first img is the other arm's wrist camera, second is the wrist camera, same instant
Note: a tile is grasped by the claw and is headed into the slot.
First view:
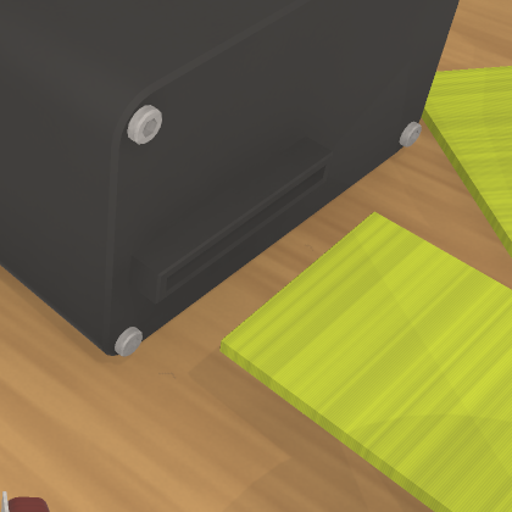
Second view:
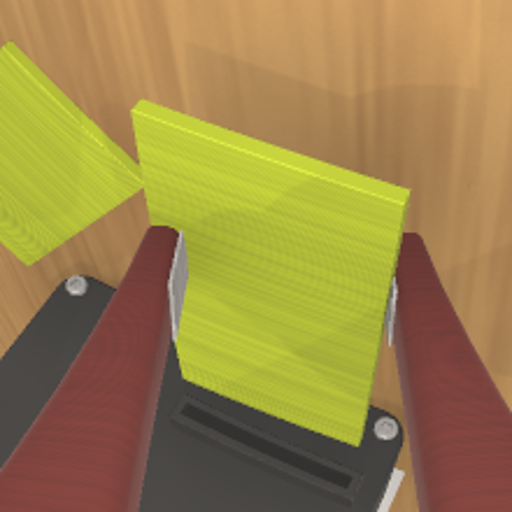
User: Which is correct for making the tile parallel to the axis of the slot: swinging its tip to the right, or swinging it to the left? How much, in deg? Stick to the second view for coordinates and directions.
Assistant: left, 1 degree

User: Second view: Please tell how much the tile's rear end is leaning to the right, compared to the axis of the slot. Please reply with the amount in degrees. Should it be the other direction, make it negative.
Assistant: -1

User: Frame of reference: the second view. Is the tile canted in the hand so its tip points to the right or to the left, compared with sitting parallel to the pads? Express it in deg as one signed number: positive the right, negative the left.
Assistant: 0

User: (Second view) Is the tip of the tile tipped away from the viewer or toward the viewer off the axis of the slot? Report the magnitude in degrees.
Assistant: 0 degrees

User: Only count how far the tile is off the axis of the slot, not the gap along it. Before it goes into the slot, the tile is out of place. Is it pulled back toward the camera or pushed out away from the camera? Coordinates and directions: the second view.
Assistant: Pushed out

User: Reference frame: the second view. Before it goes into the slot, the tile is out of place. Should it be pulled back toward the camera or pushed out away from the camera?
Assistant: Pulled back

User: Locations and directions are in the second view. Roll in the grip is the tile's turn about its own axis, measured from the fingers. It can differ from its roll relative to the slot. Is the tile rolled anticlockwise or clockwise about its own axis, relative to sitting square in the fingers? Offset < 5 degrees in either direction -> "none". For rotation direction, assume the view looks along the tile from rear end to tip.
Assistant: clockwise

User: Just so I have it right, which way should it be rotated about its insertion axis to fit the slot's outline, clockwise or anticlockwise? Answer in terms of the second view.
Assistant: Clockwise

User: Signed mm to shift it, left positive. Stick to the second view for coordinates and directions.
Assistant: 1.7 mm

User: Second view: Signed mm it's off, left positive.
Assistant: -1.7 mm

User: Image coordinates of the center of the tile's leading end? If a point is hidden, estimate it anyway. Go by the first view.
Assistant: (300, 277)

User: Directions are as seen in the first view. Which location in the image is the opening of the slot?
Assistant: (249, 225)

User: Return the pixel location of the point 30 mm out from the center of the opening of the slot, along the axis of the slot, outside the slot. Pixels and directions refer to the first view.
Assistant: (391, 317)

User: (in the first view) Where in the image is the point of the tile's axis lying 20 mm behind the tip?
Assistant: (397, 341)

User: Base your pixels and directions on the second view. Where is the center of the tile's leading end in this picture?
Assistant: (271, 408)

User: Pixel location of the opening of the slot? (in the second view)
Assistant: (264, 446)

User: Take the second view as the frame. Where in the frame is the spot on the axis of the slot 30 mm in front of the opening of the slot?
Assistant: (262, 397)

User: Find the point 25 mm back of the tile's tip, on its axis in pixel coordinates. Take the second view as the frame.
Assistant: (269, 361)

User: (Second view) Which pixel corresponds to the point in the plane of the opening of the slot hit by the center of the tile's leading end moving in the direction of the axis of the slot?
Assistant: (271, 427)

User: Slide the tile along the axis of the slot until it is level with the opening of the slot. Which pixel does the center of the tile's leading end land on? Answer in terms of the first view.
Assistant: (248, 243)

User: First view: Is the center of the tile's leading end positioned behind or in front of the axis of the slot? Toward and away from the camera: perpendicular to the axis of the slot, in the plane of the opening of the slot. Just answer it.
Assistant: behind

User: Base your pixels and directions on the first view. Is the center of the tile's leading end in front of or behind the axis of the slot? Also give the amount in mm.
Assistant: behind, 4.5 mm

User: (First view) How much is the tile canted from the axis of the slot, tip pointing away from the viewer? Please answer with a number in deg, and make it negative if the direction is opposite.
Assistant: 0
